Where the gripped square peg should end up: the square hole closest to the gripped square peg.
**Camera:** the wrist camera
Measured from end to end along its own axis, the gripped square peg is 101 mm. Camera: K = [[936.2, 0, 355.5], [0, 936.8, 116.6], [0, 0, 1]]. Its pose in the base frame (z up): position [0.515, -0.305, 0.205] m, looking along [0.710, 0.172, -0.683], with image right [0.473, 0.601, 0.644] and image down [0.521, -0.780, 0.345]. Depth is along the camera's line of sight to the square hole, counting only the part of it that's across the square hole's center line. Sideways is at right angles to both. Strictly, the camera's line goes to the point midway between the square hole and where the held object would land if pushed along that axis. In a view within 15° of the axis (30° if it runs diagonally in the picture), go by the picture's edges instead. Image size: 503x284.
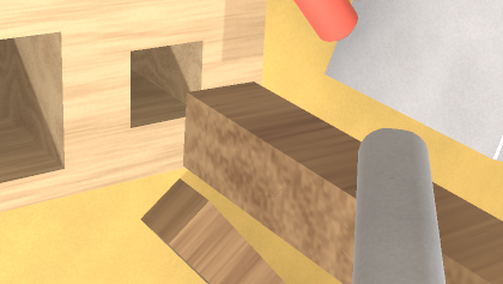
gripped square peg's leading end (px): (218, 123)
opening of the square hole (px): (167, 83)
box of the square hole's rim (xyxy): [130, 40, 203, 128]
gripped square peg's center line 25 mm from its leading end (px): (283, 165)
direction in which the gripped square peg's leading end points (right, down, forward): [-0.64, -0.35, 0.68]
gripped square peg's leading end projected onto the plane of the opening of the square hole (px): (177, 96)
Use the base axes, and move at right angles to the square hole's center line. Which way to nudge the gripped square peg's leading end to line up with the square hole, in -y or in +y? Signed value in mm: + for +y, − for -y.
0.6
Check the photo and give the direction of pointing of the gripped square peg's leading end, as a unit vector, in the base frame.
[0.00, 0.00, -1.00]
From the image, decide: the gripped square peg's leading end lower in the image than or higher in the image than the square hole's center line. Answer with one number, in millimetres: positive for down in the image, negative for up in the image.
1.2
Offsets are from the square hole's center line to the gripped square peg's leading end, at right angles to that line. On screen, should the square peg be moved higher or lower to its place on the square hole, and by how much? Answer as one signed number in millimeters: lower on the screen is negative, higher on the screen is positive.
+1.2 mm
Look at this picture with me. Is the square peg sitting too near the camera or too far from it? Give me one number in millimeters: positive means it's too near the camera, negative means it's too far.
-4.7 mm
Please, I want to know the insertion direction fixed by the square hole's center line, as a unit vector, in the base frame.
[0.00, 0.00, -1.00]
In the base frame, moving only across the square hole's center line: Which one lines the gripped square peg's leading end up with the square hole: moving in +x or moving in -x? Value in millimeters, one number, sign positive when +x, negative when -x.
-4.8
